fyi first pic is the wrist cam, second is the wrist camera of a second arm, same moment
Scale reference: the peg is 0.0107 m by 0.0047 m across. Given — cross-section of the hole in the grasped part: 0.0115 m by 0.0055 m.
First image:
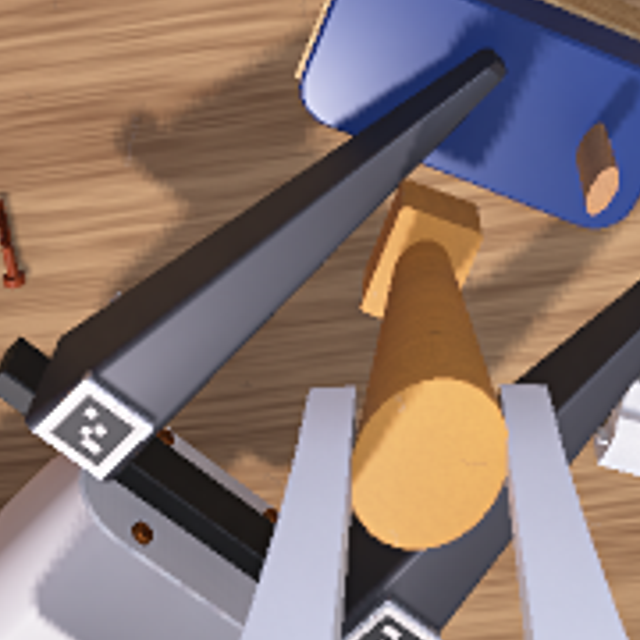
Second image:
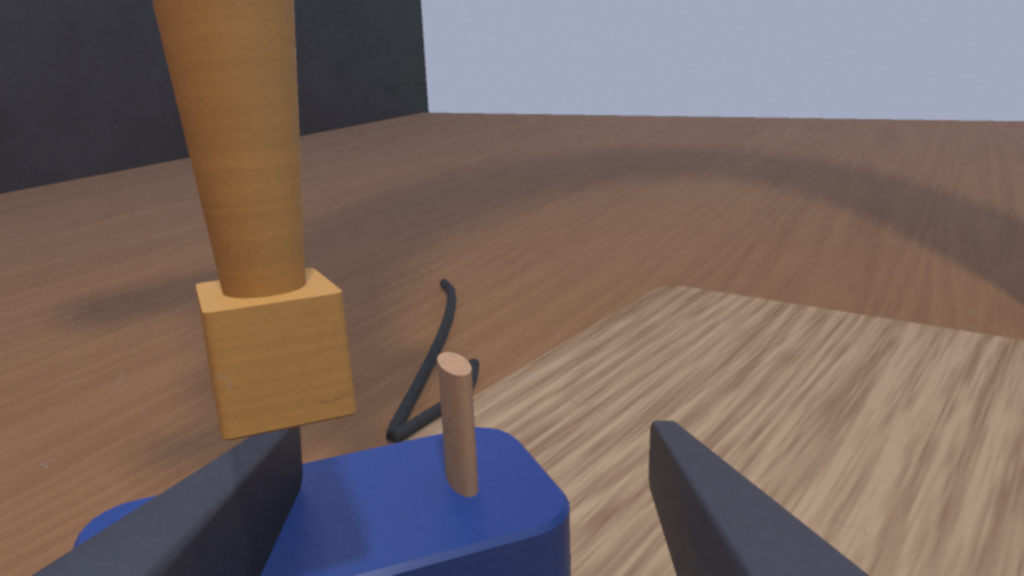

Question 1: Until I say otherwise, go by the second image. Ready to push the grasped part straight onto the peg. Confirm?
Not yet. Swing the grasped part's back end 6 degrees toward the viewer, pivoting on its leading end. Shift the grasped part 24.8 mm to the right and 24.9 mm away from the viewer. Then slide it straight on.
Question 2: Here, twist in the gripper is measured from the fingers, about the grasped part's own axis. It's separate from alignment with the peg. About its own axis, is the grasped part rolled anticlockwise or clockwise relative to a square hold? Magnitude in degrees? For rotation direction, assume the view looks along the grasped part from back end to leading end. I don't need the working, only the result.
22 degrees clockwise
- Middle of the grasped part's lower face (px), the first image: (420, 240)
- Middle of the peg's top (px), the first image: (602, 191)
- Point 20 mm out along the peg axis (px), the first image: (615, 241)
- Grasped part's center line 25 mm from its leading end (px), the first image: (422, 298)
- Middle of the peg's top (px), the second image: (454, 363)
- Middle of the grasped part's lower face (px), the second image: (280, 402)
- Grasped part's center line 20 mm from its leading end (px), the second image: (258, 246)
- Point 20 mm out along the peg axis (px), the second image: (446, 244)
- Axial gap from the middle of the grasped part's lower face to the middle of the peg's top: 7.9 mm
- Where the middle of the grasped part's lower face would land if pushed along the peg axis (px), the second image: (288, 457)
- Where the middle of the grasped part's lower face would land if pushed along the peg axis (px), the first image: (421, 221)
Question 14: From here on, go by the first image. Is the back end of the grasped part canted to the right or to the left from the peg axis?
Right
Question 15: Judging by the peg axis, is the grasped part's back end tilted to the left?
No
